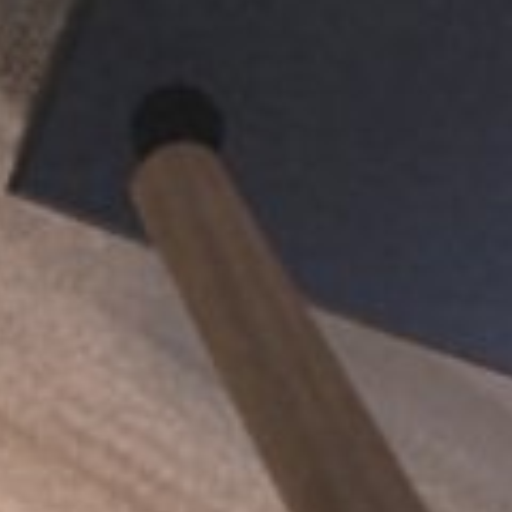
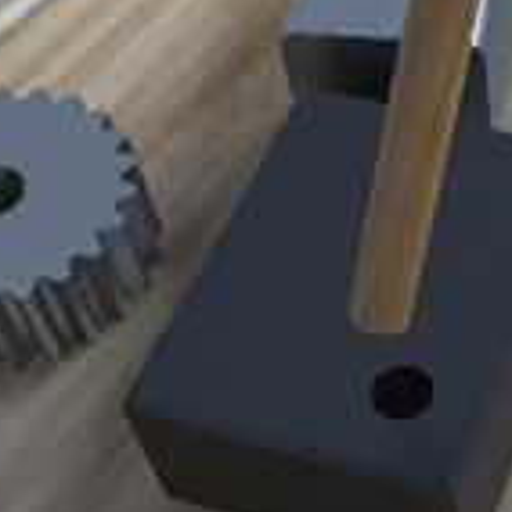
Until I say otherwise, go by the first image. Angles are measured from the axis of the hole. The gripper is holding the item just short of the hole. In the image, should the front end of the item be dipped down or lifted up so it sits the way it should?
down

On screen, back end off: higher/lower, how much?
Lower, 15.6°

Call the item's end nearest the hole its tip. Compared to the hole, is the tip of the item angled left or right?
Left.

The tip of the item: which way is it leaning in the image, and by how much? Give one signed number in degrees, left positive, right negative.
14.5°

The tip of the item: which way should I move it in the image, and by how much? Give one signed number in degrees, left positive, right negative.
-14.5°

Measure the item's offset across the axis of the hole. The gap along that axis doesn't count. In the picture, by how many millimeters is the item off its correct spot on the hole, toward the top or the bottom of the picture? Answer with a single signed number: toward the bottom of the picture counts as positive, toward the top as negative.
-0.7 mm
